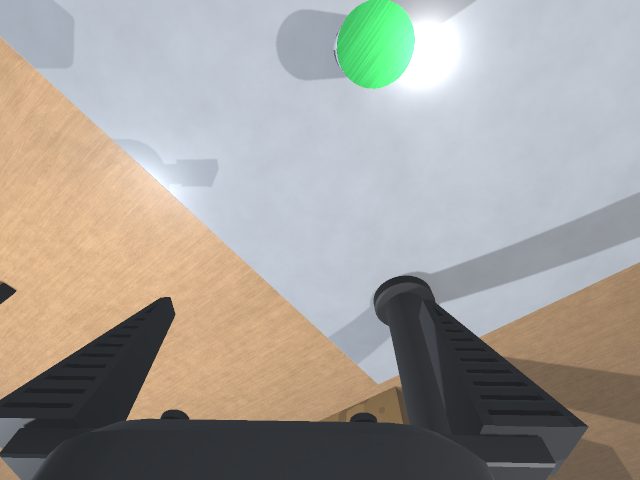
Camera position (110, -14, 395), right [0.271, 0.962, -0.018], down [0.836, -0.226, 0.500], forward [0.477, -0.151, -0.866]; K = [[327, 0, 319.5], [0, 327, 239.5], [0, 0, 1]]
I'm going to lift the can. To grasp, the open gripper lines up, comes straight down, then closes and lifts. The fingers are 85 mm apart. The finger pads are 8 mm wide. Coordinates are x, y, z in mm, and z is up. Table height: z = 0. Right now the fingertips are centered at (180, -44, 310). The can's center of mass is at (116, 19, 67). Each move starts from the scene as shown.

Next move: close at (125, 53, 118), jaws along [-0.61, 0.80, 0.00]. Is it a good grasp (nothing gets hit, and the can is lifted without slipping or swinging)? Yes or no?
No

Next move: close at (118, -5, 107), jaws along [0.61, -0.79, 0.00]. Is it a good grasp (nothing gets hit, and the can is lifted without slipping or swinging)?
No

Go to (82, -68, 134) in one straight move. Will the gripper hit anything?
No.

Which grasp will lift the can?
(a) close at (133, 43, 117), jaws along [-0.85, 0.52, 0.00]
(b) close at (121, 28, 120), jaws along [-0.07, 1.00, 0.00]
(b)

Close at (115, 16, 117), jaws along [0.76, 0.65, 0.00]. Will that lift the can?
Yes

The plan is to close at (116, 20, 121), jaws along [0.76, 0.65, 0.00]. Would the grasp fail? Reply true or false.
false

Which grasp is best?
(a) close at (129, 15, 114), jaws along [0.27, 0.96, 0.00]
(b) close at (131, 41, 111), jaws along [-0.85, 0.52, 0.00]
(a)

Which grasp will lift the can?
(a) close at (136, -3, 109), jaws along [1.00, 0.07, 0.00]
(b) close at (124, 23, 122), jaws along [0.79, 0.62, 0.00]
(b)

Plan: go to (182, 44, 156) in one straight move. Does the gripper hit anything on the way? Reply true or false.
false
